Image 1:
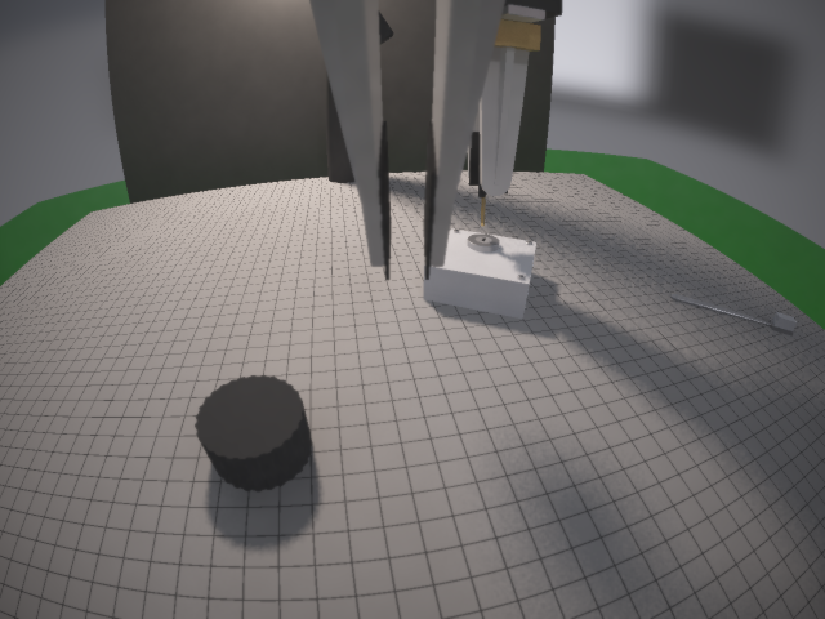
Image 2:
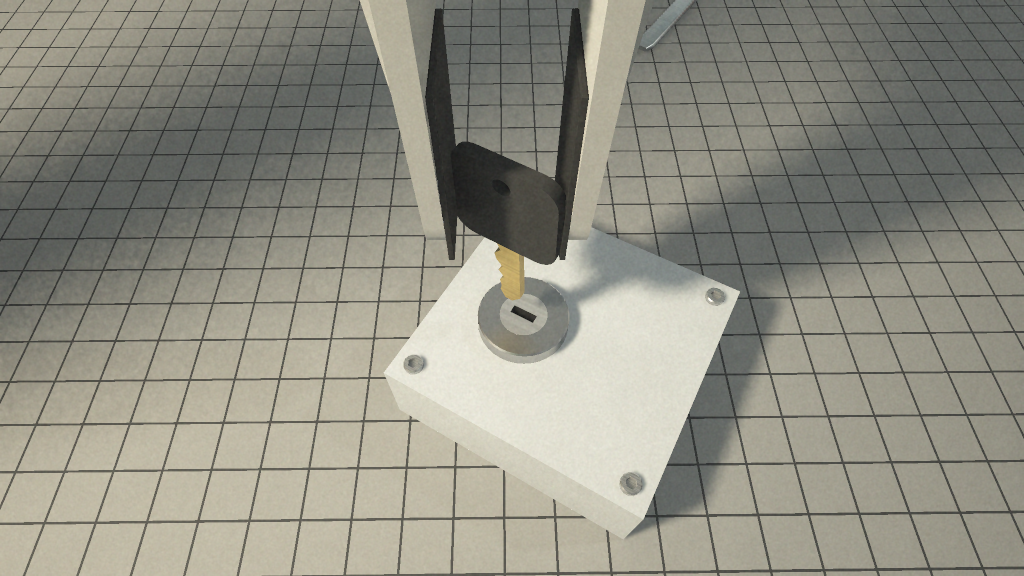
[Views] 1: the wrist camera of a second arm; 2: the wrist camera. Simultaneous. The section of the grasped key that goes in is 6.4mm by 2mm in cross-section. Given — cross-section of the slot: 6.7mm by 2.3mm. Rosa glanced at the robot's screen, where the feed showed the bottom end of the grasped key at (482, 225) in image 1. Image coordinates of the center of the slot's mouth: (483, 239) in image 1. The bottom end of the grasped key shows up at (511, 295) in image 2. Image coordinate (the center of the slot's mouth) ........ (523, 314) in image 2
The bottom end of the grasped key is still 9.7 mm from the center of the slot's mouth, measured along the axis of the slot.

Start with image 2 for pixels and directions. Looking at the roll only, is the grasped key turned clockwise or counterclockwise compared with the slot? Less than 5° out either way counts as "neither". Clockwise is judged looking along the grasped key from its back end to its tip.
neither

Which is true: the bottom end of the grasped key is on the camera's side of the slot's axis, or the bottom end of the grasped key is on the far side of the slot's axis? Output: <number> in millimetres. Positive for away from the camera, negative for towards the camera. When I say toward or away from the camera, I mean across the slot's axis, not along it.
-0.5

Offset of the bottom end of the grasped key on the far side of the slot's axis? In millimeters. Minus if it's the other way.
-0.5

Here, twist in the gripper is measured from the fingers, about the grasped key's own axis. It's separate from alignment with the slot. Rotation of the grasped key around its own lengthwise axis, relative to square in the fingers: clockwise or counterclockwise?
clockwise

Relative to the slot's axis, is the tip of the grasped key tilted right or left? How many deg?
2° right

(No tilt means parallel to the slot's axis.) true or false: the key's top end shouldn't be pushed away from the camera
false
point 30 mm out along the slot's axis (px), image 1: (487, 200)
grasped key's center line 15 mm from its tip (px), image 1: (483, 206)
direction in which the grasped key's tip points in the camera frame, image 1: [0.04, 0.86, 0.51]
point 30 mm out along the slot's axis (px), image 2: (526, 244)
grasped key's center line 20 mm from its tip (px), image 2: (508, 250)
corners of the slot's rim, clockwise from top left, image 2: (514, 305), (537, 316), (532, 323), (510, 311)
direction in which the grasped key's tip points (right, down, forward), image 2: [0.03, 0.49, 0.87]
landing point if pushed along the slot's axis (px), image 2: (510, 315)
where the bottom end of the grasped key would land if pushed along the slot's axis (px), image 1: (481, 238)
